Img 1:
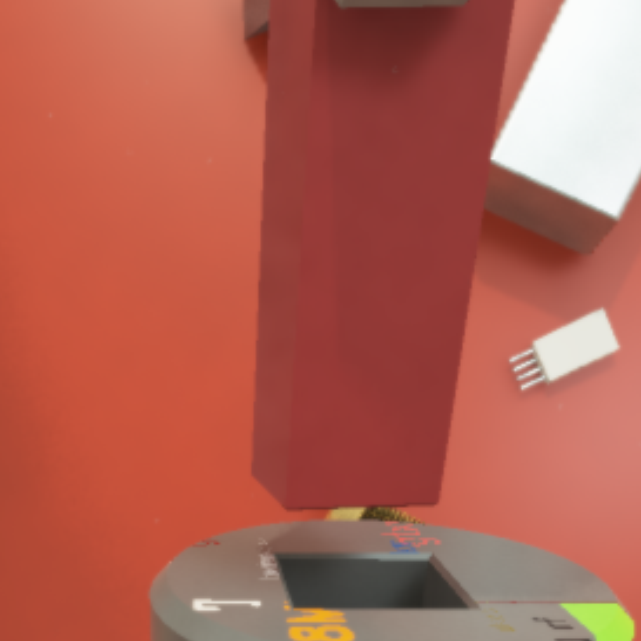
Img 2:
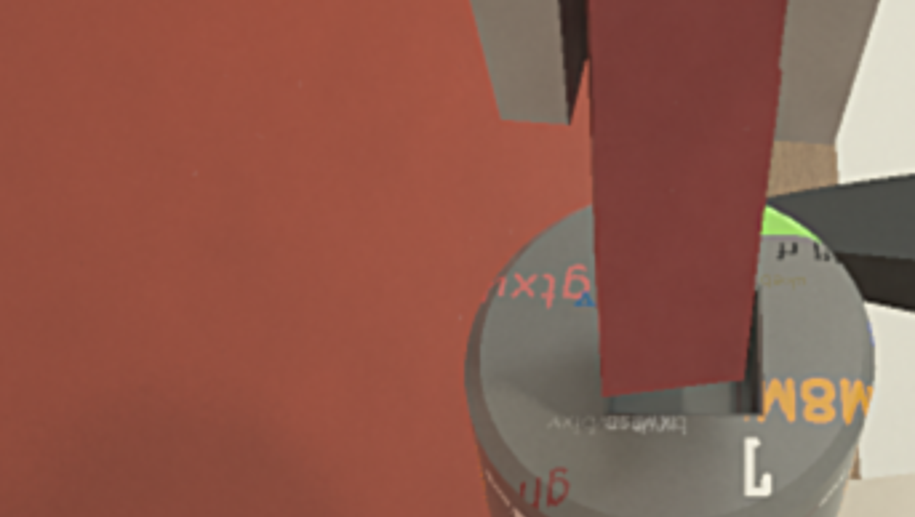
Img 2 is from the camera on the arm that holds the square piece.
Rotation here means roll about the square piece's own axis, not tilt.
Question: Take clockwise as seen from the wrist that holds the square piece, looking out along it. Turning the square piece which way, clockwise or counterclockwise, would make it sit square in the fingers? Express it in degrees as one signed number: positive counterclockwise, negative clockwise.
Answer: -12
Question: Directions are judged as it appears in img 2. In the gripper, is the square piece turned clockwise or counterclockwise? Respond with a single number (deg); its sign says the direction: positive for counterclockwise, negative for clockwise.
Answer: 12
